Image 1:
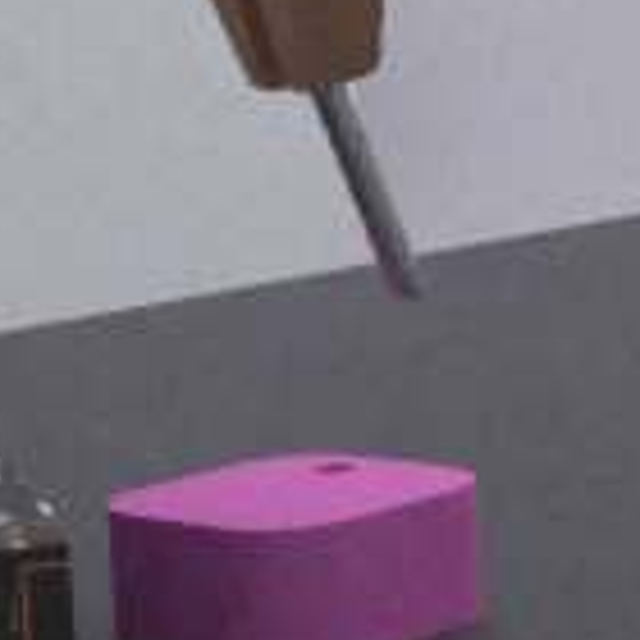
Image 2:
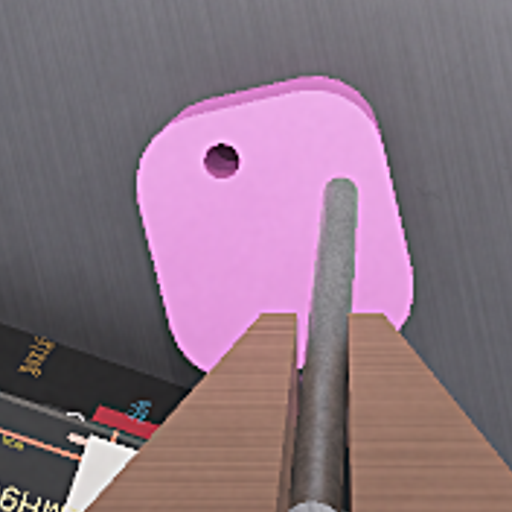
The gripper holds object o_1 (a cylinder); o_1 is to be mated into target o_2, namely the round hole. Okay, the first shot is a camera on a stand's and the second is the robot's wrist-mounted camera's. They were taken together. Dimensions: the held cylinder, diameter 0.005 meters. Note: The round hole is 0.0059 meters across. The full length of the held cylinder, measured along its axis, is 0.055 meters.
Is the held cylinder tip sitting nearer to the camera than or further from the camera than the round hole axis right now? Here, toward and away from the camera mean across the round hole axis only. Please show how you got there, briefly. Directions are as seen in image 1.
Image 1: leading end at [413, 300], round hole at [334, 468]
Image 2: leading end at [341, 185], round hole at [221, 161]
Let g be the gap along the axis, d the offset away from image 1's camera, and s the offset to the right in image 1
s ≈ 12.3 mm
In image 1 it looks 22.5 mm out along the axis: 0.98 g + 0.19 d = 22.5
In image 2 it looks 16.0 mm across the axis (right is positive): -1.0 d + 0.05 s = 16.0
Solving: g = 25.9 mm, d = -15.4 mm
=> nearer
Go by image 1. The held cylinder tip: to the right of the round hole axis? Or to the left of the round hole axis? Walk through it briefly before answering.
Leading end at [413, 300], round hole at [334, 468]
Gap along the axis ≈ 25.9 mm
Pushed straight in, it lands at [422, 484]
Its miss has a component of 87.4 px to the right
Scale that way ≈ 7.09 px/mm
Offset = 87.4 / 7.09 = 12.3 mm
=> right
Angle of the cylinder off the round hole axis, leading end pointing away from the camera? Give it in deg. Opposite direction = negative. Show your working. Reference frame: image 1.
If it were straight, the cylinder would be seen about 82° from end-on
It's seen about 73° from end-on
Its tail end leans 82 - 73 = 9° nearer to the camera, so its leading end points further from the camera
=> 9
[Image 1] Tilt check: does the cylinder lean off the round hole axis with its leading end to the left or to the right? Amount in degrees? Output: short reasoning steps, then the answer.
Leading end at [413, 300]
30 mm back along its center line: [333, 103]
If it were straight, that would be at [401, 83]
The difference has a component of 69.7 px to the left
At about 7.35 px/mm, that's 69.7 / 7.35 = 9.5 mm
Its tail end leans asin(9.5 / 30) = 18° that way, so its leading end points to the right
=> right, 18°
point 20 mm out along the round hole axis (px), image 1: [326, 330]
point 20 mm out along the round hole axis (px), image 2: [205, 189]
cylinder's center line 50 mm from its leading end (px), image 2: [316, 475]
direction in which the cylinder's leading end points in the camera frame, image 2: [0.05, -0.43, 0.90]
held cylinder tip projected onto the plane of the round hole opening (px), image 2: [341, 149]
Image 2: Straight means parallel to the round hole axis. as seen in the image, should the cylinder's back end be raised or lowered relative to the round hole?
it should be raised.
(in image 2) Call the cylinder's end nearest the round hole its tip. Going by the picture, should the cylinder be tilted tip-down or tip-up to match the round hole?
tip-down
